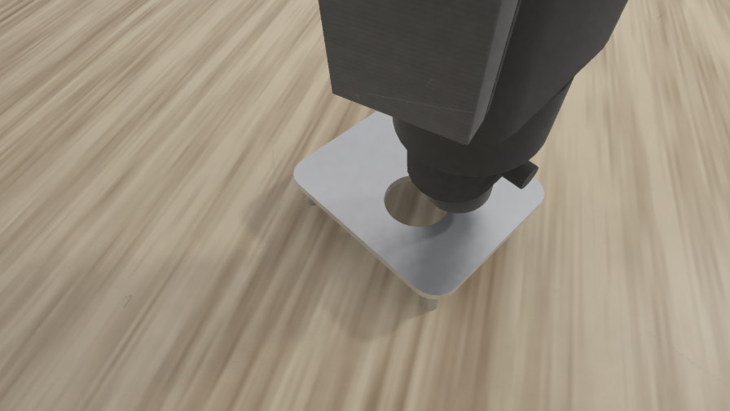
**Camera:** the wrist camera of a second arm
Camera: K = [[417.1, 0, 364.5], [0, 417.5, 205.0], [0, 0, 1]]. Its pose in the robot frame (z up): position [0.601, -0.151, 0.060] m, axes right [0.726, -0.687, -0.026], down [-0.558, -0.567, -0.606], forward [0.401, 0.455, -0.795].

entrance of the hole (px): x=416, y=199
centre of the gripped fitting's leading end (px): x=456, y=185
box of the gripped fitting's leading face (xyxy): [425, 159, 489, 213]
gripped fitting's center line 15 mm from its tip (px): x=462, y=155
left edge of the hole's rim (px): x=384, y=194

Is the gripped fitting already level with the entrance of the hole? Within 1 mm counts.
no
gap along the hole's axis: 7.5 mm
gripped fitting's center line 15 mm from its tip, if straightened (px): x=465, y=149
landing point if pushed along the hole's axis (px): x=453, y=201

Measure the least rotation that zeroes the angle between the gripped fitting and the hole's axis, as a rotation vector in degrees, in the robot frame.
[-3, 8, 0]

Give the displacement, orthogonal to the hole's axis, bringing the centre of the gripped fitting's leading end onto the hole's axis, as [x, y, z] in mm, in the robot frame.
[-7.7, 8.3, 0.0]

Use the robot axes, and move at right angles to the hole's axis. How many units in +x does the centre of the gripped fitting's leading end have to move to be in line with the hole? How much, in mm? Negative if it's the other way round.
-7.7

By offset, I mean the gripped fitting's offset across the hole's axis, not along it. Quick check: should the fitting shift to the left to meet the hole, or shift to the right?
It should shift to the left.

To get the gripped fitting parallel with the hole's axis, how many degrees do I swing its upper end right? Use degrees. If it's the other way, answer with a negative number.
2

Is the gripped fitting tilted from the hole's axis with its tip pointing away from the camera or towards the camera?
away

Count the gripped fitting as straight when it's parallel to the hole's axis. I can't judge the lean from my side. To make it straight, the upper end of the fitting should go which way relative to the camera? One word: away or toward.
away
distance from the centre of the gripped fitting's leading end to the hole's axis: 11.3 mm
